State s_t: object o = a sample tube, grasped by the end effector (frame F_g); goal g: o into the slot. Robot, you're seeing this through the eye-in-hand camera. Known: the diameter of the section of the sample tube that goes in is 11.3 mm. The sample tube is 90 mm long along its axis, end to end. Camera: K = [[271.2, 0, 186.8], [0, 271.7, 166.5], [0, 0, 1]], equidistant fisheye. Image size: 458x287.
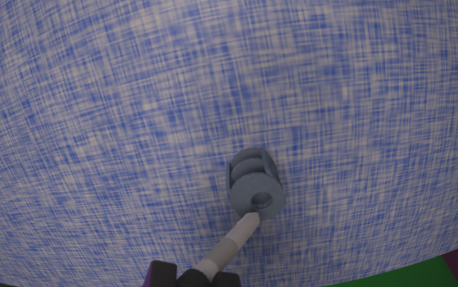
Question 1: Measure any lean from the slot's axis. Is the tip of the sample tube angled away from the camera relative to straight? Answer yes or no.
yes
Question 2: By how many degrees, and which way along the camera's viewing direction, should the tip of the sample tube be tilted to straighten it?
16° toward the camera
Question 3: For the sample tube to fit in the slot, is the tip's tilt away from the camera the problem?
Yes
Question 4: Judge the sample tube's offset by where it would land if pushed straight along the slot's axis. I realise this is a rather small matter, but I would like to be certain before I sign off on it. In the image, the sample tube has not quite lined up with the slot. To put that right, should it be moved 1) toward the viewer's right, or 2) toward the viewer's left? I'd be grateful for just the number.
1
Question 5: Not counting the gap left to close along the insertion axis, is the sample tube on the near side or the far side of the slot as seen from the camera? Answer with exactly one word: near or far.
far
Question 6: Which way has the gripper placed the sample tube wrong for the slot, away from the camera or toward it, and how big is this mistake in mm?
Away from the camera, 2 mm.
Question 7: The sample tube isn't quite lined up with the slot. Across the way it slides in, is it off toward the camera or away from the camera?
away
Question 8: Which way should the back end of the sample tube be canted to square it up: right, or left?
It should be canted right.
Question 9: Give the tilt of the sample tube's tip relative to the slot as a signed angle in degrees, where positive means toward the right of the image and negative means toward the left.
+22°
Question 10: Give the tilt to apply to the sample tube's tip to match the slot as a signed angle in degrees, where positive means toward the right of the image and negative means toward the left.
-22°
